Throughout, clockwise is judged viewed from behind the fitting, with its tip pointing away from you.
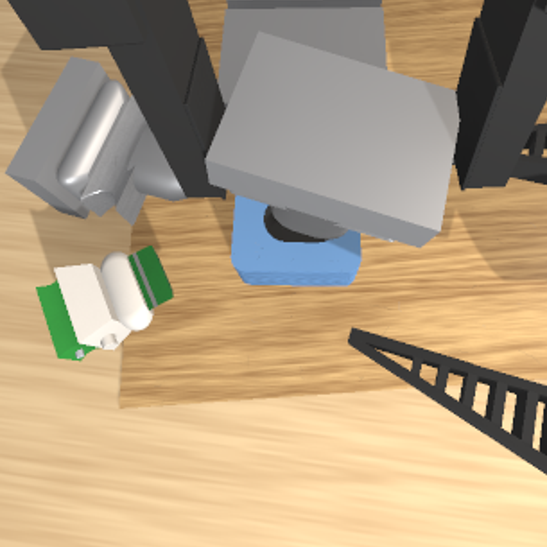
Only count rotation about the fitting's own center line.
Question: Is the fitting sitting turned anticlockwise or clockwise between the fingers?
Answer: clockwise
